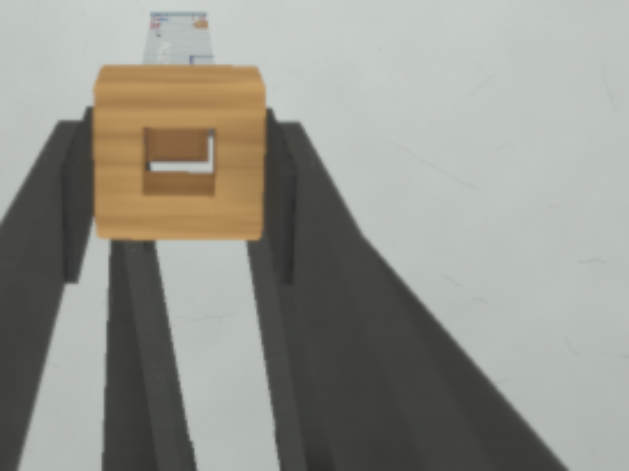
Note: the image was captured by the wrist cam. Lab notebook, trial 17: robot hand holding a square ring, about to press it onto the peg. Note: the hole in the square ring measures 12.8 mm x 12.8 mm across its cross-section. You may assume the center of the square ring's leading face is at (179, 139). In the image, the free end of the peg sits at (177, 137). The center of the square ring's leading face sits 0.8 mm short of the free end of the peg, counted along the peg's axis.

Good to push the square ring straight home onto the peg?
Yes. It's lined up and straight, so push it straight on.
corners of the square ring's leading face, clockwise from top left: (99, 63), (259, 64), (255, 212), (101, 211)
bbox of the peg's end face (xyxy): [156, 117, 199, 158]
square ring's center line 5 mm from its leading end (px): (179, 151)
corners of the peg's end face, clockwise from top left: (156, 117), (199, 117), (199, 158), (156, 157)
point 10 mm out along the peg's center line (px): (177, 161)
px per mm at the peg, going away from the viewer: 5.0
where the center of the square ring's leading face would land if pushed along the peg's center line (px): (179, 137)
